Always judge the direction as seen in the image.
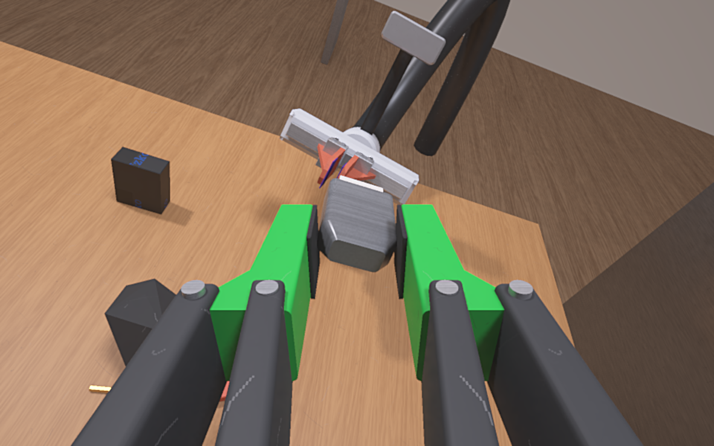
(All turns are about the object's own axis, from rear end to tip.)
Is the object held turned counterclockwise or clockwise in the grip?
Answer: Clockwise
